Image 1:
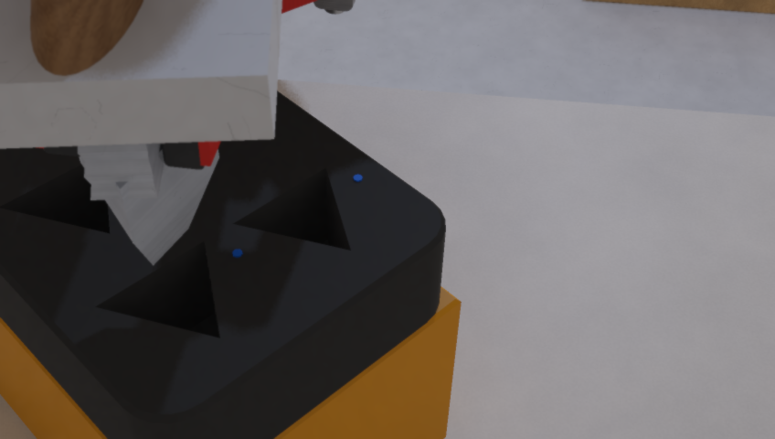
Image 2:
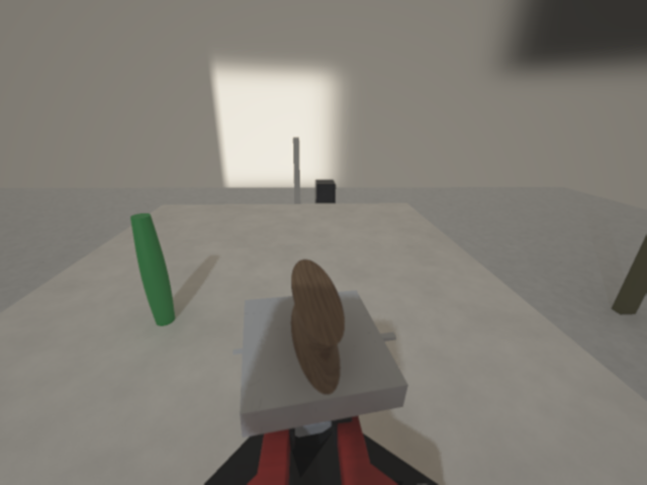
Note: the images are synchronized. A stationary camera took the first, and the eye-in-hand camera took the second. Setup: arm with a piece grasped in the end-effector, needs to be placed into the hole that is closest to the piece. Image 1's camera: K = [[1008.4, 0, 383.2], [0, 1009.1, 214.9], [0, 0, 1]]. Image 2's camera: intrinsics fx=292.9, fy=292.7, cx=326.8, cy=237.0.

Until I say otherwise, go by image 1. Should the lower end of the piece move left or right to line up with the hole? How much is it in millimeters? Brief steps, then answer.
Tip at [157, 241], hole at [173, 293]
Gap along the axis ≈ 13.2 mm
Pushed straight in, it lands at [166, 287]
Its miss has a component of 5.6 px left
Scale that way ≈ 5.2 px/mm
Offset = 5.6 / 5.2 = 1.1 mm
Answer: 1.1 mm right
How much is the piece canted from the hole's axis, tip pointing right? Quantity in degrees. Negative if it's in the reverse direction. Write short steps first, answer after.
Tip at [157, 241]
50 mm back along its center line: [104, 9]
If it were straight, that would be at [112, 15]
The difference has a component of 6.5 px left
At about 6.67 px/mm, that's 6.5 / 6.67 = 1.0 mm
Its tail end leans asin(1.0 / 50) = 1° that way, so its tip points right
Answer: 1
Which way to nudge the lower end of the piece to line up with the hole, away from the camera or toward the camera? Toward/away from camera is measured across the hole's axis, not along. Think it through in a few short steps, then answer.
Image 1: tip at [157, 241], hole at [173, 293]
Image 2: tip at [309, 427], hole at [305, 443]
Let g be the gap along the axis, d the offset away from image 1's camera, and s the offset to the right in image 1
s ≈ -1.1 mm
In image 1 it looks 10.3 mm out along the axis: 0.67 g + 0.74 d = 10.3
In image 2 it looks 5.9 mm out along the axis: 0.53 g - 0.78 d - 0.32 s = 5.9
Solving: g = 13.3 mm, d = 1.9 mm
Answer: toward
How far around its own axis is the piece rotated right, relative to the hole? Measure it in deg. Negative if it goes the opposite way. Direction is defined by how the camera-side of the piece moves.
-41
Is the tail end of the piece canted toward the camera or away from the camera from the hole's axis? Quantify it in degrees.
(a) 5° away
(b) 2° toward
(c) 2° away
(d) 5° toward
c
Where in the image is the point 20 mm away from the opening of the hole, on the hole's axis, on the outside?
[159, 221]
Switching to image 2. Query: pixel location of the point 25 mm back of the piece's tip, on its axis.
[311, 390]
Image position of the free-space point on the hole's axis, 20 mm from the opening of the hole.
[305, 415]
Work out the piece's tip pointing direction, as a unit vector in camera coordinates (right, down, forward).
[-0.05, 0.91, 0.41]
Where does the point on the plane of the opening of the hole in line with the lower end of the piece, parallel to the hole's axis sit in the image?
[309, 446]
